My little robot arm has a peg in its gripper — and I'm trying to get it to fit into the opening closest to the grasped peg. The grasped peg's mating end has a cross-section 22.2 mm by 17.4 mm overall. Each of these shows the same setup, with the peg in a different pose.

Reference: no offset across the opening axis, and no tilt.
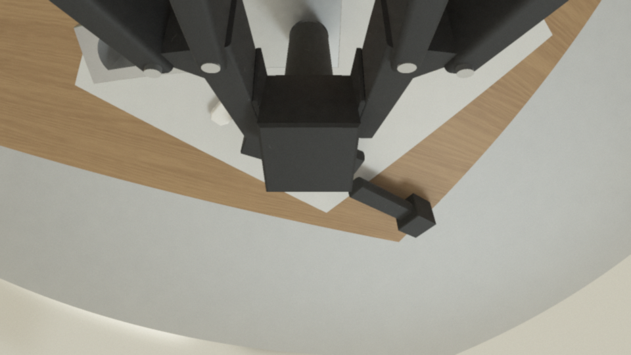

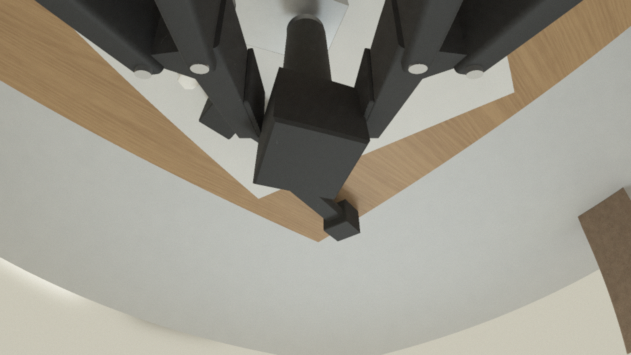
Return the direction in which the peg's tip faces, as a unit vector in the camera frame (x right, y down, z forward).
[-0.01, -0.76, 0.65]

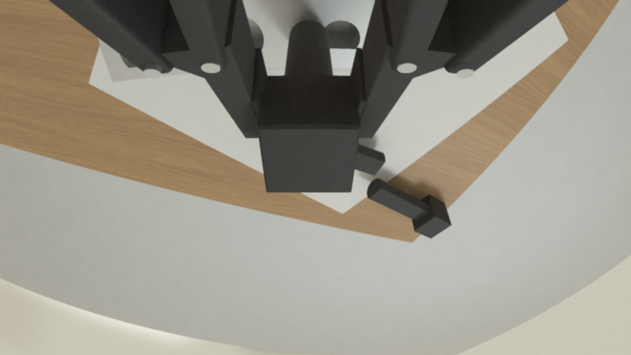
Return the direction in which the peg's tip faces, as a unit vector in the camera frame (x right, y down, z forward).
[0.00, -0.75, 0.66]

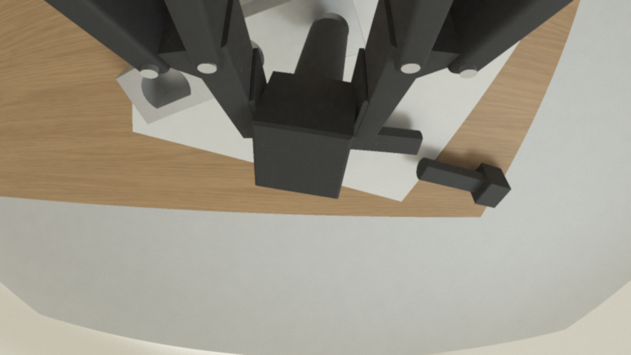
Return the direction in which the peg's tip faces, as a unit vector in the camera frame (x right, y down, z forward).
[0.14, -0.76, 0.63]

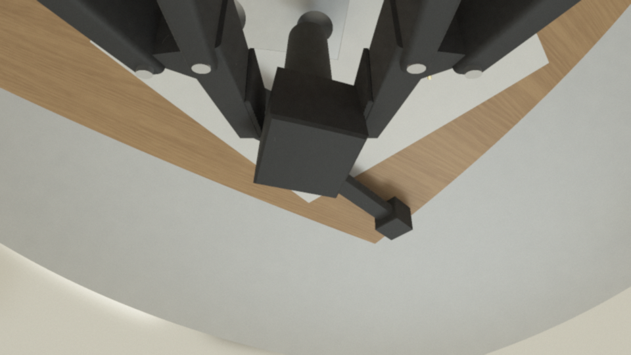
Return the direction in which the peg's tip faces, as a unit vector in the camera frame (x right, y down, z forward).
[0.00, -0.74, 0.67]

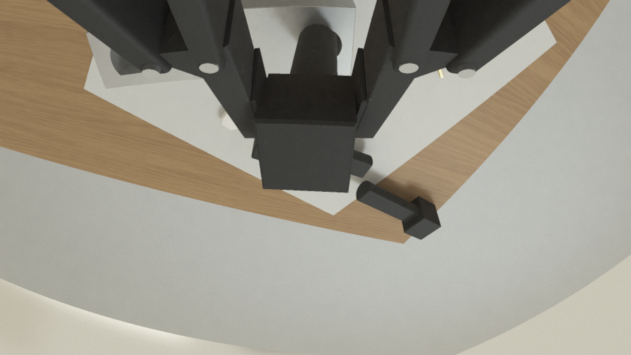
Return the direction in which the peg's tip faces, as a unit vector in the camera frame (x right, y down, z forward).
[0.06, -0.72, 0.69]

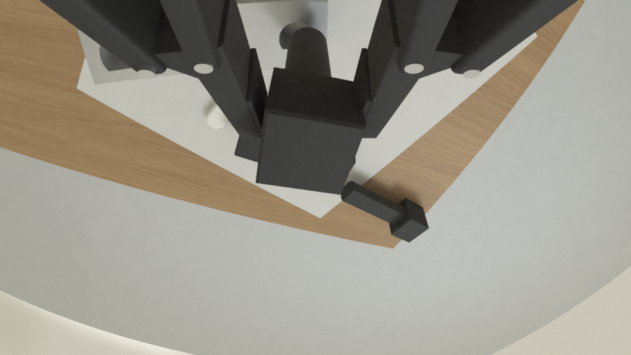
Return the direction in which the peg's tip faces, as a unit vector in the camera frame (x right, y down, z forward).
[0.00, -0.70, 0.71]

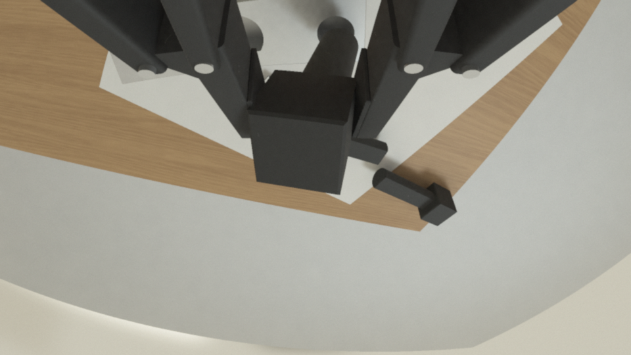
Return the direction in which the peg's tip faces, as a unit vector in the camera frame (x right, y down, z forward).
[0.21, -0.69, 0.69]
